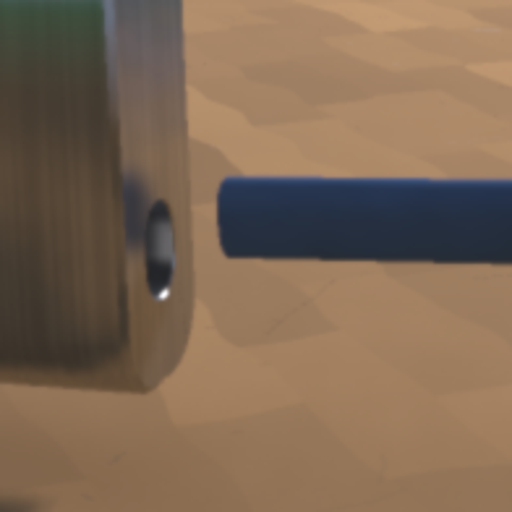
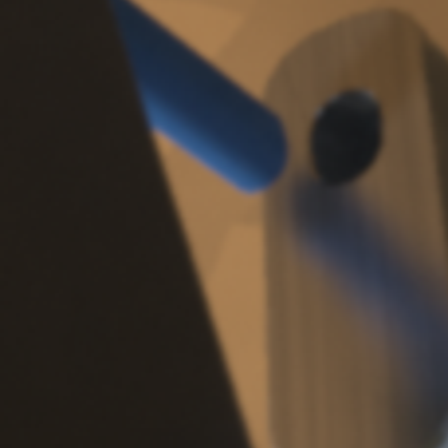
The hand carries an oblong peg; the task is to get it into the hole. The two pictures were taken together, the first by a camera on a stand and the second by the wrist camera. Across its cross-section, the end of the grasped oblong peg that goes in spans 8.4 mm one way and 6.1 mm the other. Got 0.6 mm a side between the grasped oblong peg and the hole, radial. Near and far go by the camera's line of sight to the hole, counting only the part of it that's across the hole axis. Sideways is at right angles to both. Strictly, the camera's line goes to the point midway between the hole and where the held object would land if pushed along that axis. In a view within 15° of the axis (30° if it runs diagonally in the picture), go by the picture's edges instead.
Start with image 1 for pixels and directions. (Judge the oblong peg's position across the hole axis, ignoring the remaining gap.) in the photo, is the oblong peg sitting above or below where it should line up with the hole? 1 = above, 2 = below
1
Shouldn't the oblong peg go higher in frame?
No
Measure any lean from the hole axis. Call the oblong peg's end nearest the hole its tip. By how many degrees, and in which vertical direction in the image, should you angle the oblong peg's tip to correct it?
2° up
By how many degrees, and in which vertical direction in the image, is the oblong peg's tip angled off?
2° down
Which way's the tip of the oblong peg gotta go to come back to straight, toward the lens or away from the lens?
Away
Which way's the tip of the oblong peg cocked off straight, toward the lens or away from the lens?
Toward
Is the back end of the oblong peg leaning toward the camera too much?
No
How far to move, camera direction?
5 mm toward the camera.
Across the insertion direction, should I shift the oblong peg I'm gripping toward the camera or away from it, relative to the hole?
I should shift it toward the camera.
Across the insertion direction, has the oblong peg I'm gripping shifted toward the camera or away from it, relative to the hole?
It has shifted away from the camera.
